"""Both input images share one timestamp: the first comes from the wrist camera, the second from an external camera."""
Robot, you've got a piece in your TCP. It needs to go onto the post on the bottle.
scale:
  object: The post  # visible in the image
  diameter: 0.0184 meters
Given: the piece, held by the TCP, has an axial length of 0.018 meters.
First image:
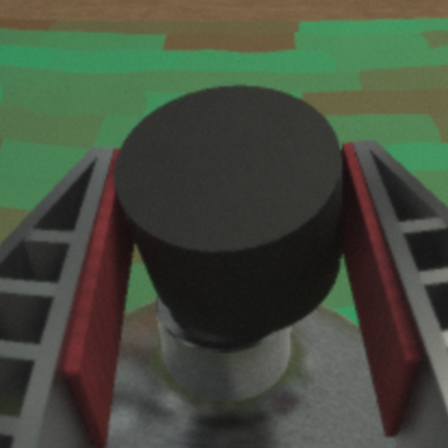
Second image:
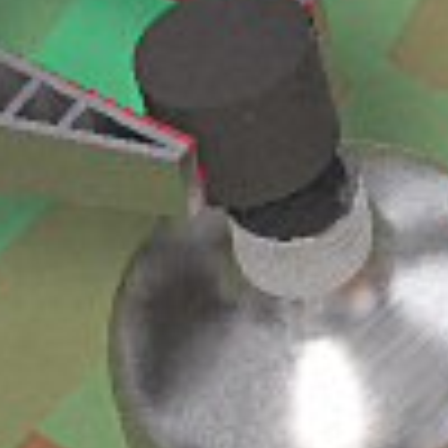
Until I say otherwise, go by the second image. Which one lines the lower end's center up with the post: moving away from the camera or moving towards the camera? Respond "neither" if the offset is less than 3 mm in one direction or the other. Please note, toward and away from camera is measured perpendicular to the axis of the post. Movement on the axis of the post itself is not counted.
neither

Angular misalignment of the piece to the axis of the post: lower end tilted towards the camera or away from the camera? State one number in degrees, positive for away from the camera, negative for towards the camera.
-11

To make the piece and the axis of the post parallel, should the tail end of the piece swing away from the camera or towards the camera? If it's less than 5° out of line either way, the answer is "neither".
towards

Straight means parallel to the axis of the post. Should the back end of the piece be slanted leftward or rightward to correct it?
It should be slanted rightward.

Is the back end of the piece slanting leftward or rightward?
It slants leftward.
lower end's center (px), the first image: [244, 255]
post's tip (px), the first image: [223, 299]
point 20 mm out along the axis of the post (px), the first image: [216, 191]
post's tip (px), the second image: [292, 186]
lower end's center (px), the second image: [253, 146]
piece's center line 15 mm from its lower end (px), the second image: [227, 63]
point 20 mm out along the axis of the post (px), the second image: [272, 95]
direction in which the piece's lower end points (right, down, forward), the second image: [0.14, 0.80, 0.58]
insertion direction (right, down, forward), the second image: [0.03, 0.70, 0.72]
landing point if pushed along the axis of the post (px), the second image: [265, 195]
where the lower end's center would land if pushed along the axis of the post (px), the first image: [246, 311]
